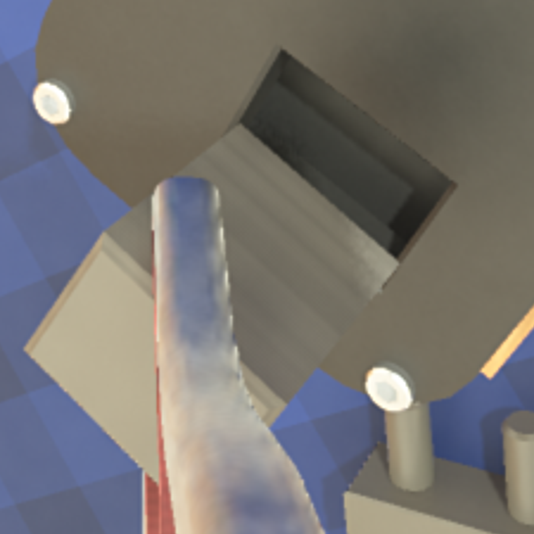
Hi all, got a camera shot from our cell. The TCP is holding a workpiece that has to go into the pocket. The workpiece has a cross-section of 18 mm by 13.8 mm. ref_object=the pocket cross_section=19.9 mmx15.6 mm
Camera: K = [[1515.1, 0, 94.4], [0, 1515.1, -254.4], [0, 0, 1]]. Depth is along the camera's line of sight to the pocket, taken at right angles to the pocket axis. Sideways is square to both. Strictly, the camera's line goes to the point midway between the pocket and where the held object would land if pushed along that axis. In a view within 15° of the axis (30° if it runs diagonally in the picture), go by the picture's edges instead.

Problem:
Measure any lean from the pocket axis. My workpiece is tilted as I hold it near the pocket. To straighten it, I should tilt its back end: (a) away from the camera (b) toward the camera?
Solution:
a

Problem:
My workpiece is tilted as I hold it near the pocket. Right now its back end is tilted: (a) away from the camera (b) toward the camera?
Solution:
b

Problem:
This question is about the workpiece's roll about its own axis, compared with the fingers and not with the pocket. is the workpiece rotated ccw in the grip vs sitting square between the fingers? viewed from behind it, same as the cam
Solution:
no

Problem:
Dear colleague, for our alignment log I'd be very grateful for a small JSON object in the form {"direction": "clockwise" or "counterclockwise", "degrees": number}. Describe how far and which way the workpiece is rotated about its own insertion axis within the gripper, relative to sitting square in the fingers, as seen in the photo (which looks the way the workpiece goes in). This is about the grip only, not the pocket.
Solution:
{"direction": "clockwise", "degrees": 26.9}

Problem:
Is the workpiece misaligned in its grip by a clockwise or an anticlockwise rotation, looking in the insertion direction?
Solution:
Clockwise

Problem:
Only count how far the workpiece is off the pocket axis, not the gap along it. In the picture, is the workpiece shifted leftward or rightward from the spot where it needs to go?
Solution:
It's shifted rightward.

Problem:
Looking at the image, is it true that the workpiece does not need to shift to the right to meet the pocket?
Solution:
Yes

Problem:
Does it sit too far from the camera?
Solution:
No.

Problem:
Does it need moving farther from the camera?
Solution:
Yes.

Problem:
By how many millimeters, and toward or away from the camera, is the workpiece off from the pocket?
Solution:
0.9 mm toward the camera.

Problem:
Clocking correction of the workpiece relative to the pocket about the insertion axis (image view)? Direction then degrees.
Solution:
CCW 2.0 deg

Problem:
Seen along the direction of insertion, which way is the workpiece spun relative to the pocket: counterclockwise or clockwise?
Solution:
It's spun clockwise.

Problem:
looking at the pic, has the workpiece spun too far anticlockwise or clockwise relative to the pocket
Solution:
clockwise
